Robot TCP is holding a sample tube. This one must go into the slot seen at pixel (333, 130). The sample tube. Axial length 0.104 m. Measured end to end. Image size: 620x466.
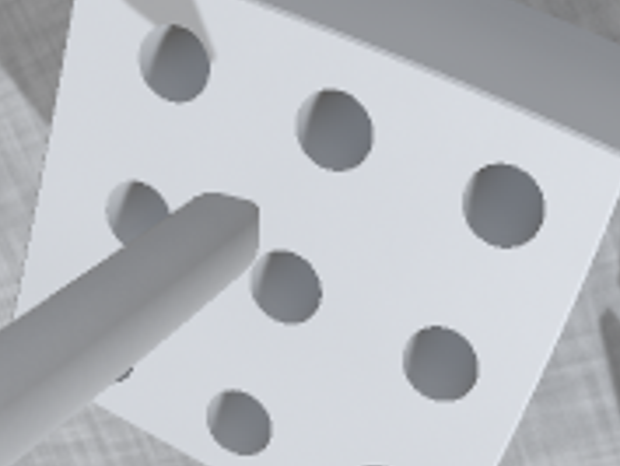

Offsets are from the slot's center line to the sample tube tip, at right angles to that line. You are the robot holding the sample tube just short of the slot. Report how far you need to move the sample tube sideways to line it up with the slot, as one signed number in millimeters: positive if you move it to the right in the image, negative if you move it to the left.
+4.7 mm
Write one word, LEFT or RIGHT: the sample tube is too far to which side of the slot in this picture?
LEFT
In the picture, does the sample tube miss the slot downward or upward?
It misses downward in the picture.
